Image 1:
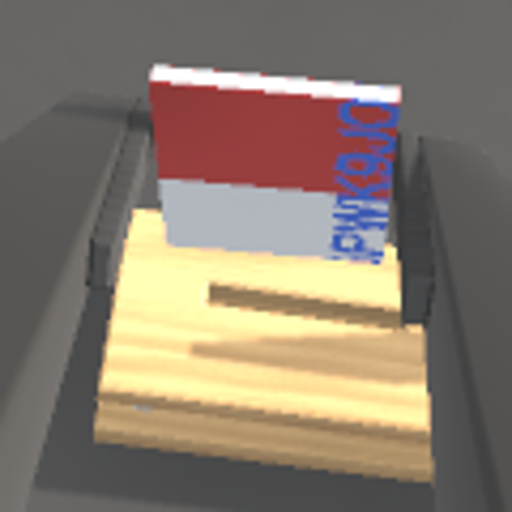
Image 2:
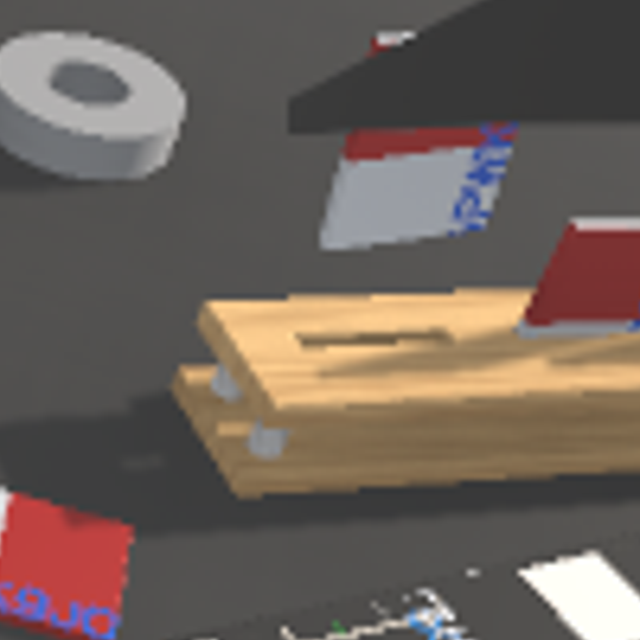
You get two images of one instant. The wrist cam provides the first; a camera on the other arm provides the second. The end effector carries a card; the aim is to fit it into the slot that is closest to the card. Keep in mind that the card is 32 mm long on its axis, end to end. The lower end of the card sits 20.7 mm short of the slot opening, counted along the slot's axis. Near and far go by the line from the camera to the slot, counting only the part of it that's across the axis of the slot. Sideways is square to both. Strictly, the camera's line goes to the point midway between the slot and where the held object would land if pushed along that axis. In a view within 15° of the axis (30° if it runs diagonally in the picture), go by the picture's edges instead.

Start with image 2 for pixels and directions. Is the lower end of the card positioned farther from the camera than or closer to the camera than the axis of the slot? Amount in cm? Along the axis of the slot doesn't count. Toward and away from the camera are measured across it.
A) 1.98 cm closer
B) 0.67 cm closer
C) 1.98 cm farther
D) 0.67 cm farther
B
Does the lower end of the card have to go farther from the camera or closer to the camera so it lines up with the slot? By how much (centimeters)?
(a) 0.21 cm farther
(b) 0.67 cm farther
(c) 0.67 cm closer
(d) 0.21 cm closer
b
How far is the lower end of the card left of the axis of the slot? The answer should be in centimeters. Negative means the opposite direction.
0.22
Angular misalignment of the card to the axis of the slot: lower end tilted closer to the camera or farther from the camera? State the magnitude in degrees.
4 degrees farther
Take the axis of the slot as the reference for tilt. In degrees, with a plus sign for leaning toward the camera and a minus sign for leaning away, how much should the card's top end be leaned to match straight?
-4°
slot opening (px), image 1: (307, 305)
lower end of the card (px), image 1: (275, 247)
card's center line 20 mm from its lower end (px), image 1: (275, 151)
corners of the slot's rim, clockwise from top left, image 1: (208, 281), (406, 309), (405, 329), (205, 301)
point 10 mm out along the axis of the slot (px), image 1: (318, 269)
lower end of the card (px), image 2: (401, 236)
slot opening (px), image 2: (374, 337)
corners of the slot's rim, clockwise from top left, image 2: (295, 334), (442, 328), (451, 339), (304, 346)
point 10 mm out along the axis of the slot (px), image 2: (399, 282)
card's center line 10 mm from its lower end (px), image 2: (420, 175)
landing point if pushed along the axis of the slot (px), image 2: (349, 354)
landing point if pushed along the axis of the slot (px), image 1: (255, 325)
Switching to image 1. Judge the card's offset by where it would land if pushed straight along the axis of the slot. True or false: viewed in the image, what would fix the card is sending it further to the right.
True
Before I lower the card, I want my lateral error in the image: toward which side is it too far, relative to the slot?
The left.
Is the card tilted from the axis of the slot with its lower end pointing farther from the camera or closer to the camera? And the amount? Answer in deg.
0 degrees
